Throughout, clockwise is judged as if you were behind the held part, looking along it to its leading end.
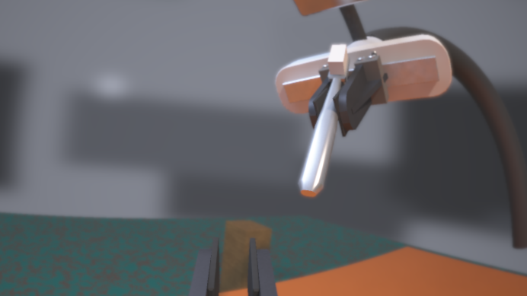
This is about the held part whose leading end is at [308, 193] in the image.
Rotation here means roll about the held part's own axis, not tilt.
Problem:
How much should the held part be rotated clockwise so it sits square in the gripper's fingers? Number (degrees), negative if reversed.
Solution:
13
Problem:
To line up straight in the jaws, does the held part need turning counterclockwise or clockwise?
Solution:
Clockwise
